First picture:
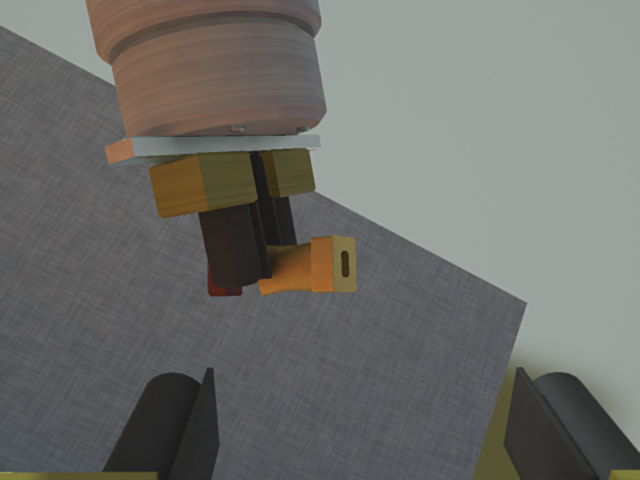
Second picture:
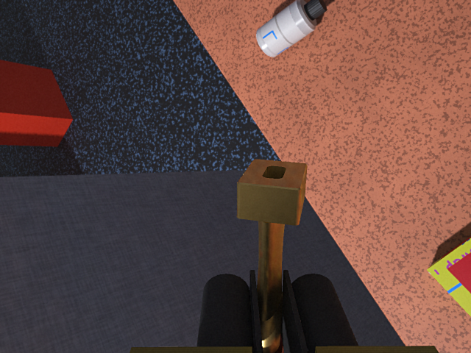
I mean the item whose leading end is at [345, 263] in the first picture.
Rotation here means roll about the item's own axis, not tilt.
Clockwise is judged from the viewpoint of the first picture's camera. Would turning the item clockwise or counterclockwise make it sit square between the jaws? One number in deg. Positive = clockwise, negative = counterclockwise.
-15

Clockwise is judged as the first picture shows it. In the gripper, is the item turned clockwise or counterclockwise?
Clockwise

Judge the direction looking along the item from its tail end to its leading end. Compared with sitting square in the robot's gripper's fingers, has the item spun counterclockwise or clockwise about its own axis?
Counterclockwise
